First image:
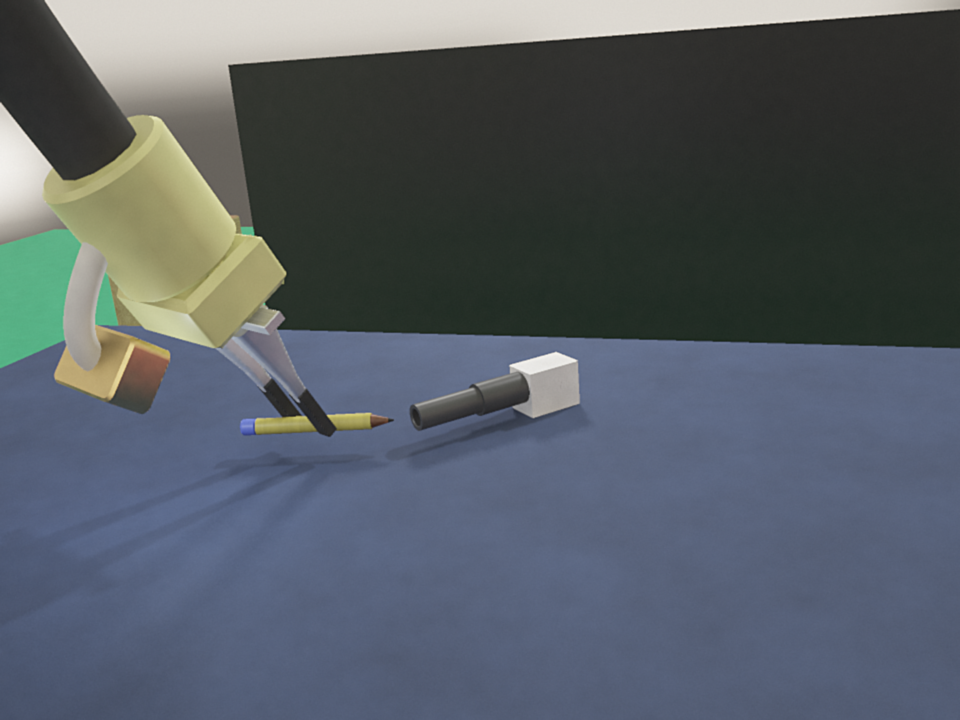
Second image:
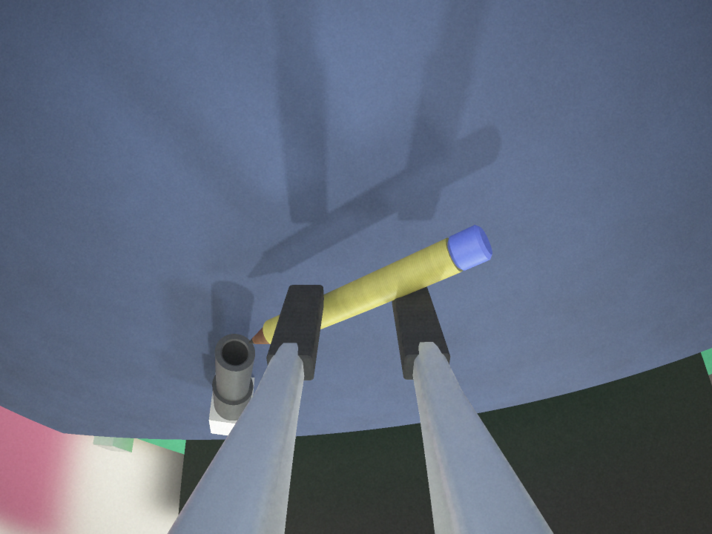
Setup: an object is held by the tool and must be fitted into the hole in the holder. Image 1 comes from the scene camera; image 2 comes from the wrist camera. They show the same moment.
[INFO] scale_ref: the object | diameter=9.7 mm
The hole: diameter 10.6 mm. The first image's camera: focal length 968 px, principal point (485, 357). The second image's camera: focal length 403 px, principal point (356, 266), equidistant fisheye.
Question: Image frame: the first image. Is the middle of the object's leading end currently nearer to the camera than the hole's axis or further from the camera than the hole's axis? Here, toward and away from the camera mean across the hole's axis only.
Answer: Further
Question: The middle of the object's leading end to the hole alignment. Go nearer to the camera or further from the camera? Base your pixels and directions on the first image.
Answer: Nearer
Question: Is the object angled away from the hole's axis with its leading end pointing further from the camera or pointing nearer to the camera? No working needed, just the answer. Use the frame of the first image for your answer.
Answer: Nearer
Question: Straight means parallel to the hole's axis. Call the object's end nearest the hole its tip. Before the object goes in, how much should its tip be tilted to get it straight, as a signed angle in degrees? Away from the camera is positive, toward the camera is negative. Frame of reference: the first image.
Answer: +32.5°
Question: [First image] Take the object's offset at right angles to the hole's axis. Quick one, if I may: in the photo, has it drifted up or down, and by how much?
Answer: Up, 2 mm
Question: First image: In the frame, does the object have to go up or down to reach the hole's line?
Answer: It has to go down in the frame.
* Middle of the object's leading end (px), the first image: (394, 420)
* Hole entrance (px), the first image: (415, 417)
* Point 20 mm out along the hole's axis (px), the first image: (385, 426)
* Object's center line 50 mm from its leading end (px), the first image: (311, 424)
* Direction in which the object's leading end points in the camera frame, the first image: [1.00, -0.05, -0.08]
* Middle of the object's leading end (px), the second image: (249, 342)
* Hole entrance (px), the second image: (235, 352)
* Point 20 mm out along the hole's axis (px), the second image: (236, 330)
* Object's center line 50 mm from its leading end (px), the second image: (355, 297)
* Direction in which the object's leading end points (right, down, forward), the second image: [-0.79, 0.38, 0.49]
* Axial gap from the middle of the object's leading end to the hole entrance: 12 mm
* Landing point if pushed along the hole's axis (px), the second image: (247, 354)
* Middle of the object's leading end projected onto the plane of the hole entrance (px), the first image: (411, 414)
